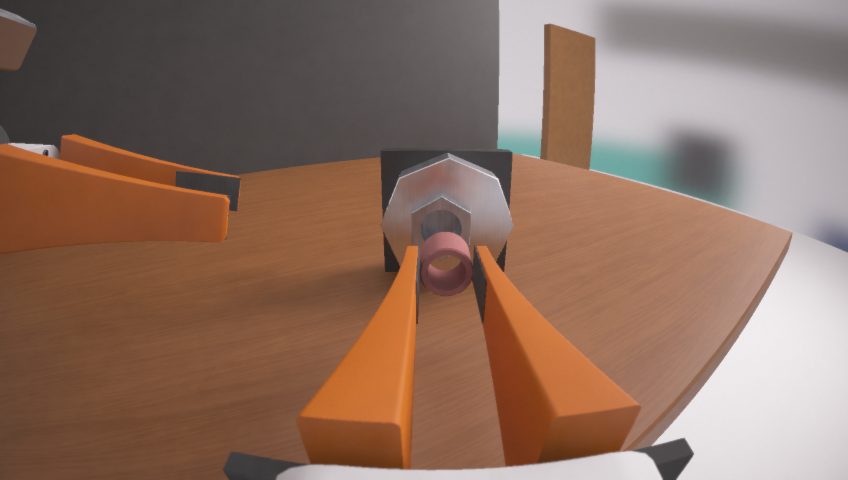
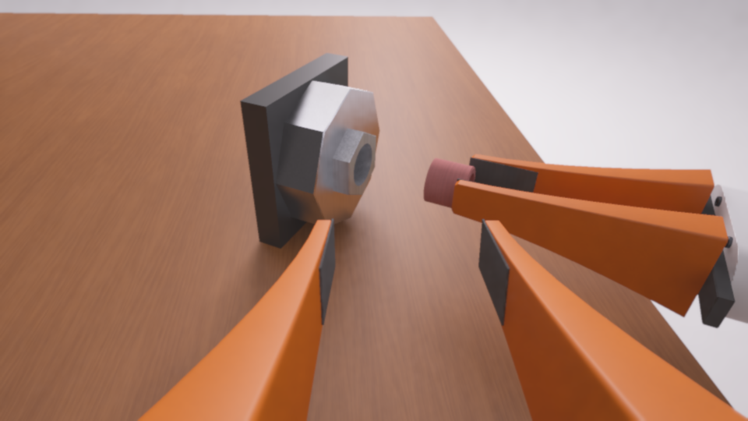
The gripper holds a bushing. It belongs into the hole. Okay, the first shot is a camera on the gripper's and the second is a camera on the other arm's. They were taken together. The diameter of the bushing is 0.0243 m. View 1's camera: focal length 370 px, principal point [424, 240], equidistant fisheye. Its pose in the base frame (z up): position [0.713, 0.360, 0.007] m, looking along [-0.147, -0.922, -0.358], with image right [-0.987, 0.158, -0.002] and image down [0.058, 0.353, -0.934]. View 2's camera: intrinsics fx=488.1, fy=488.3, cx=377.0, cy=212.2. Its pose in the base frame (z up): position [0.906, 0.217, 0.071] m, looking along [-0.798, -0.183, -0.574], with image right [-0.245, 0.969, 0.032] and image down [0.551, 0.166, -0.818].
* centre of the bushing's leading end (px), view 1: [444, 254]
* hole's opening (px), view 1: [441, 229]
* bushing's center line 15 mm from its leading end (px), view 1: [446, 267]
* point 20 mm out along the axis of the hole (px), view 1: [442, 241]
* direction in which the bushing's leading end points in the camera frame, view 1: [0.02, -0.35, 0.93]
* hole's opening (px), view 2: [363, 164]
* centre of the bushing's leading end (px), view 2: [431, 179]
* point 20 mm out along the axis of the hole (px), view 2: [395, 172]
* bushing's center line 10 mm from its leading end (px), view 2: [448, 184]
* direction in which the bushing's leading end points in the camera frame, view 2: [-0.91, -0.26, 0.32]
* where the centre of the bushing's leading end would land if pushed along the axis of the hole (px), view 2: [363, 163]
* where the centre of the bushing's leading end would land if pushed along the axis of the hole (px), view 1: [442, 228]
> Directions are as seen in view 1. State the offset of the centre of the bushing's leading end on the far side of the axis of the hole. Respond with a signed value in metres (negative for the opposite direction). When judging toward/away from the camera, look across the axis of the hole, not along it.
-0.0008
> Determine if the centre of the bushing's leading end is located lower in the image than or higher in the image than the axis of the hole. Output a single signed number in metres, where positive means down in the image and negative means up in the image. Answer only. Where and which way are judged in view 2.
-0.0010
